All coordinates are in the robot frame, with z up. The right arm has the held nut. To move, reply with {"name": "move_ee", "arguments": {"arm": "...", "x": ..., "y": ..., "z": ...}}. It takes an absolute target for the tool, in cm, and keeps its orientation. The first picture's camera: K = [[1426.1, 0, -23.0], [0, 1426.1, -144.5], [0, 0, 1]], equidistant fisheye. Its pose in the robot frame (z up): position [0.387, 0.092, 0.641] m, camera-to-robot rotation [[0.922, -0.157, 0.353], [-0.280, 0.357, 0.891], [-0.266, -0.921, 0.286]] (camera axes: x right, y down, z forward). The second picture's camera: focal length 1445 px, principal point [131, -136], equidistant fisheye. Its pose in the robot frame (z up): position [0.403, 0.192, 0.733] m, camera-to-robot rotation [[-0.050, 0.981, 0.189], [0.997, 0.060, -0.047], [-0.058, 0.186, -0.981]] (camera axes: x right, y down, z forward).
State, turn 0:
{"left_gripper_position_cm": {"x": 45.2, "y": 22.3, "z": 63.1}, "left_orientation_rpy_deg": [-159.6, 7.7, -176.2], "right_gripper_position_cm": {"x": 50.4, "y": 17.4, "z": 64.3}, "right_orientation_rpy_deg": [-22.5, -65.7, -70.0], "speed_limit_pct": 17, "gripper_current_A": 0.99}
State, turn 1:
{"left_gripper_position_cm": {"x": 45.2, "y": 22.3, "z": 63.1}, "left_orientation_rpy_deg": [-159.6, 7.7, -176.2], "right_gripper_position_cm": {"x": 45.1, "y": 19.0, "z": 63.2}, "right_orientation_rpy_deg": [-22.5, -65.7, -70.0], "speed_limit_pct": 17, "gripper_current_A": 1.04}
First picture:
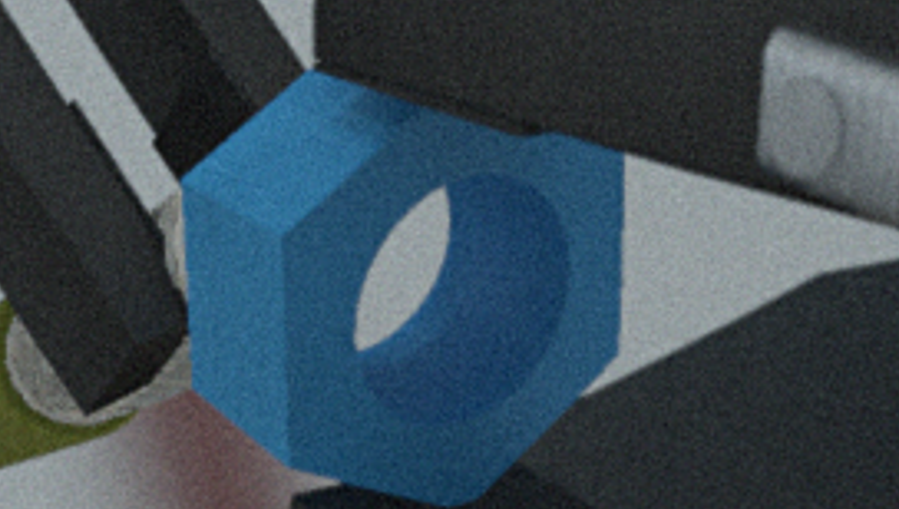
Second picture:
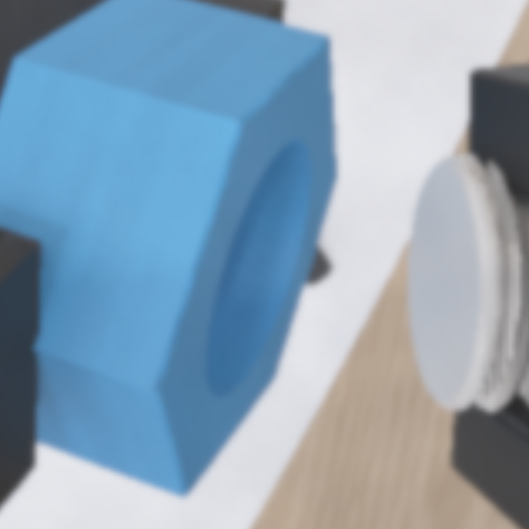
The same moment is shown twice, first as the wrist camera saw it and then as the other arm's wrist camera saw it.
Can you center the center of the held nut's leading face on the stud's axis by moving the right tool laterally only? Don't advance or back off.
{"name": "move_ee", "arguments": {"arm": "right", "x": 45.1, "y": 19.0, "z": 63.5}}

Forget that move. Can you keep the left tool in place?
{"name": "move_ee", "arguments": {"arm": "left", "x": 45.2, "y": 22.3, "z": 63.1}}
